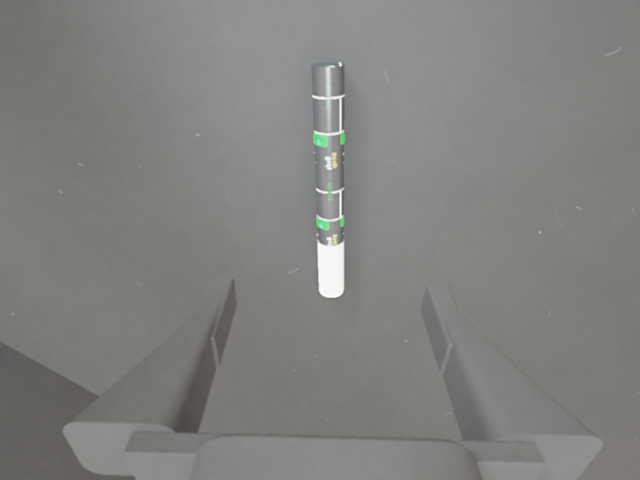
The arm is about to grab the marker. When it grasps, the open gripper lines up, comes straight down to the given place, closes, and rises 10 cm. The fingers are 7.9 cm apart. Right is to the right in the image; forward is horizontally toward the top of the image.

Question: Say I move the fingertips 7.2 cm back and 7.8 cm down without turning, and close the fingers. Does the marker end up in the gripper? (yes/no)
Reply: no
